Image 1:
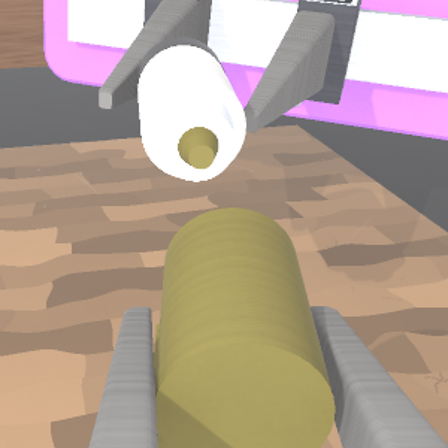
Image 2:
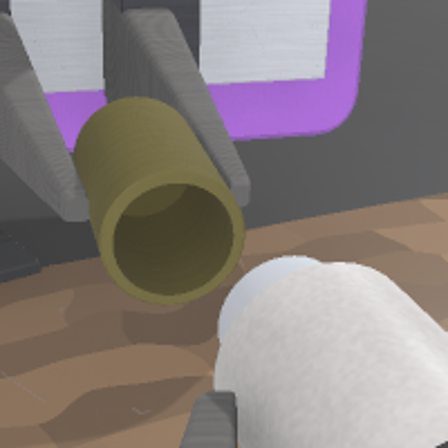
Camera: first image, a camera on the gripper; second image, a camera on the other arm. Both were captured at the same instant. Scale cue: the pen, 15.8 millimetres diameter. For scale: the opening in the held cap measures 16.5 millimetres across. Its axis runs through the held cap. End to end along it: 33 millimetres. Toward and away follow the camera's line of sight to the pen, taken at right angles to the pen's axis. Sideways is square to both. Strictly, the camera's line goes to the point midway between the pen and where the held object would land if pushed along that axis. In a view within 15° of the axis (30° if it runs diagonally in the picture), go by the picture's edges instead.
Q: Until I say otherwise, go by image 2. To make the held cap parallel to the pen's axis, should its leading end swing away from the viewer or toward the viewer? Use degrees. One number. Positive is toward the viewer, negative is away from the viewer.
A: -3
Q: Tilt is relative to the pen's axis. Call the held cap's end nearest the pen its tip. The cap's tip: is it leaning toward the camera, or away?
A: toward
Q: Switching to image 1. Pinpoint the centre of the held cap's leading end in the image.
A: [229, 266]
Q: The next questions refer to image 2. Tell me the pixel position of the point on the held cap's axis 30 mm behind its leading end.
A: [138, 162]
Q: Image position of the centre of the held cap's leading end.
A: [174, 240]
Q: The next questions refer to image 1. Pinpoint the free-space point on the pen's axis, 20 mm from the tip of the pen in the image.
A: [215, 204]
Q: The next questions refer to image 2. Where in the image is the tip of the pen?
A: [263, 293]
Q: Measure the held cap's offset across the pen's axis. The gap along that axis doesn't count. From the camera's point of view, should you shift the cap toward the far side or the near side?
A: The near side
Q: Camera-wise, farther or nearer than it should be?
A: Farther
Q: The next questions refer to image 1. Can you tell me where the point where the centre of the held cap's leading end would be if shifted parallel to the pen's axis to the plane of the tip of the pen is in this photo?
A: [208, 188]
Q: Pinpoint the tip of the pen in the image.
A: [201, 157]
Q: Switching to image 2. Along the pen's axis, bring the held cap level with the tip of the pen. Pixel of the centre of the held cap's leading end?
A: [247, 344]
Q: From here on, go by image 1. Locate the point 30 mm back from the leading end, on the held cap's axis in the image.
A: [241, 399]
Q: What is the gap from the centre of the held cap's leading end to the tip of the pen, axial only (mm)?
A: 28.7 mm
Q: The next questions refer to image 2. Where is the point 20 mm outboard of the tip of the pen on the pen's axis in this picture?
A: [206, 222]
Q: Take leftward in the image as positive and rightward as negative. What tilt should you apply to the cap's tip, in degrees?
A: -5°
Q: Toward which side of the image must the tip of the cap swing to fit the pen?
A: Right
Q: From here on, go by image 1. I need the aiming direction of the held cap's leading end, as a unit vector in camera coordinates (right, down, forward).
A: [0.07, -0.51, 0.86]
